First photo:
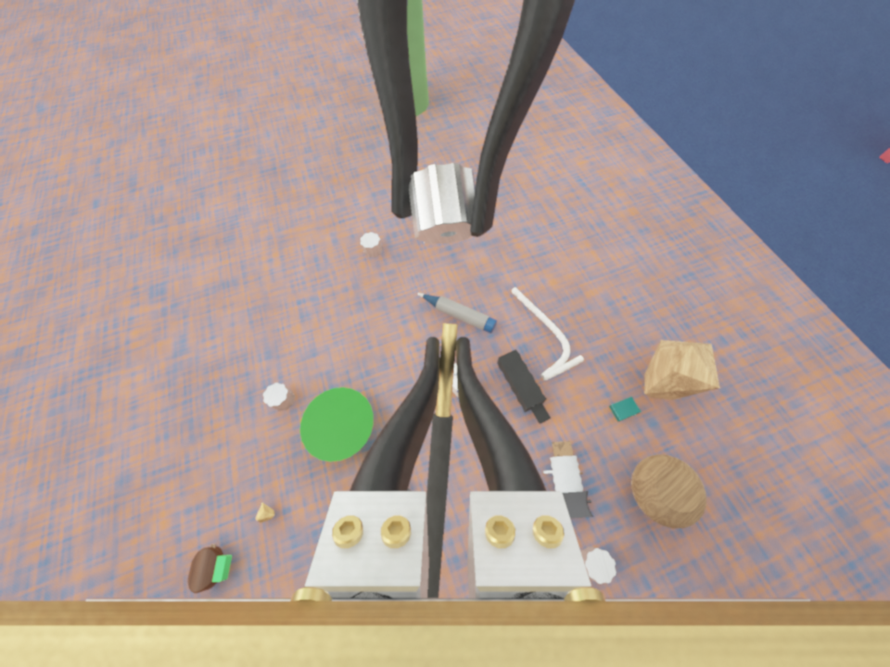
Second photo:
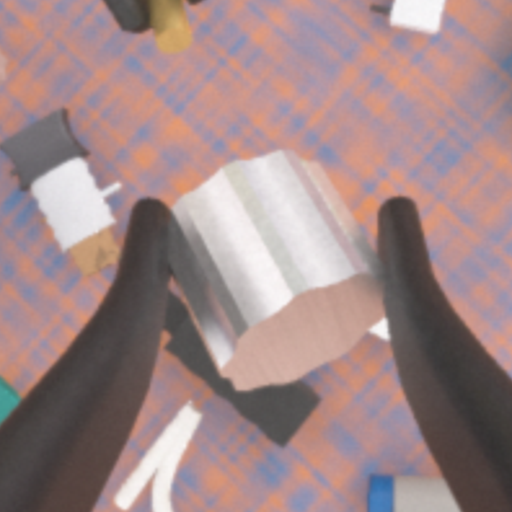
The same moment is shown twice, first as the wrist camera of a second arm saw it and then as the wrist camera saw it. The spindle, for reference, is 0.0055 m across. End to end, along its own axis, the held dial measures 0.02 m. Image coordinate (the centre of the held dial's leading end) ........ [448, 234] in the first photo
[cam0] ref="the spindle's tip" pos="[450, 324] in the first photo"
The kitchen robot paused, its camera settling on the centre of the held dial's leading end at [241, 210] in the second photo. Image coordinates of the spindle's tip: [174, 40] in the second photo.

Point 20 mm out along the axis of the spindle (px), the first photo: [454, 268]
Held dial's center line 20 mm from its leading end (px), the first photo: [441, 180]
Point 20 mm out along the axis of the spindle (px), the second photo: [198, 144]
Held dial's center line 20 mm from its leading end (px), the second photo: [310, 334]
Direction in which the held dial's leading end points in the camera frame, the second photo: [-0.44, -0.73, 0.52]
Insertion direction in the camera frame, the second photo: [-0.23, -0.78, 0.58]
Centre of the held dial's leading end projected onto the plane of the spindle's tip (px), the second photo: [197, 37]
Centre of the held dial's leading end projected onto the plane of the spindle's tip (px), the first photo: [441, 323]
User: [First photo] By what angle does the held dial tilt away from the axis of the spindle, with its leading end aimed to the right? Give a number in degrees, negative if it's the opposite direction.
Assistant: 12
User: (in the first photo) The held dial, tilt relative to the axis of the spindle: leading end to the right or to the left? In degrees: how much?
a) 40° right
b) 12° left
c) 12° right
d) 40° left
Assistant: c
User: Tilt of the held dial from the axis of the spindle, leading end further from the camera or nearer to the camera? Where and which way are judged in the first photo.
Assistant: Nearer
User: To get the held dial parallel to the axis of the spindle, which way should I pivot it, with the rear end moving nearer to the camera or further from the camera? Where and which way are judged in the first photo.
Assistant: Nearer
